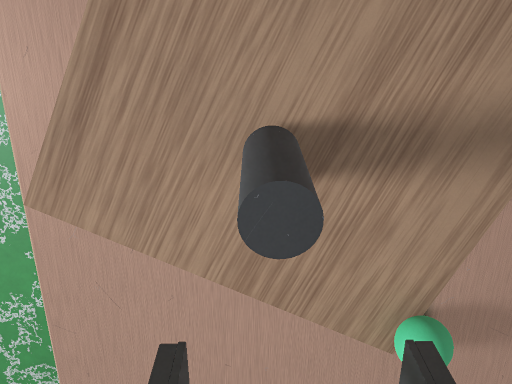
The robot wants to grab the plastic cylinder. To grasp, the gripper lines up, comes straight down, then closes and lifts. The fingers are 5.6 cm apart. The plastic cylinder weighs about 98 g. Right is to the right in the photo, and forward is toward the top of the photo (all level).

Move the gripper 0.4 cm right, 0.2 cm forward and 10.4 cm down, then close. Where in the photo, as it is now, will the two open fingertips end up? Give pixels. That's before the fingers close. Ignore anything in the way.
(226, 203) and (341, 202)

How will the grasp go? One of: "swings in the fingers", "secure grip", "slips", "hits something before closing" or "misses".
secure grip
